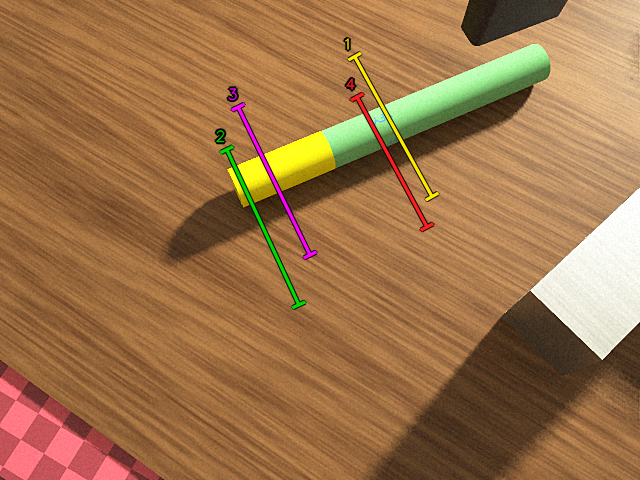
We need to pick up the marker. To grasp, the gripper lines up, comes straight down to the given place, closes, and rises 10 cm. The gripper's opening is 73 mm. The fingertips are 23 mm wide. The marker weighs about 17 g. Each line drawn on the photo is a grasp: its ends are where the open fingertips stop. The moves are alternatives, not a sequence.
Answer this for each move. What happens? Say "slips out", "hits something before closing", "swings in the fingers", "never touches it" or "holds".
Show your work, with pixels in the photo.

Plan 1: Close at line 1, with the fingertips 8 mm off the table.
Open fingertips: [354, 56] and [432, 196]
Way in: clear.
The fingers overlap it by 8 mm from their tips.
Width at the pads: 15 mm
Once gripped, the pads press on it head-on.
Weight: about 17 g
Center of mass: [392, 123], 0 mm horizontally from the middle of where it's gripped
The pads can hold that.
Answer: holds

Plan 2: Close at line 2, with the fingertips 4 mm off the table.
Open fingertips: [226, 149] and [298, 304]
Way in: clear.
The fingers overlap it by 12 mm from their tips.
Width at the pads: 17 mm
Once gripped, the pads press on it head-on.
Weight: about 17 g
Center of mass: [392, 123], 64 mm horizontally from the middle of where it's gripped
The pads can hold that.
Answer: holds
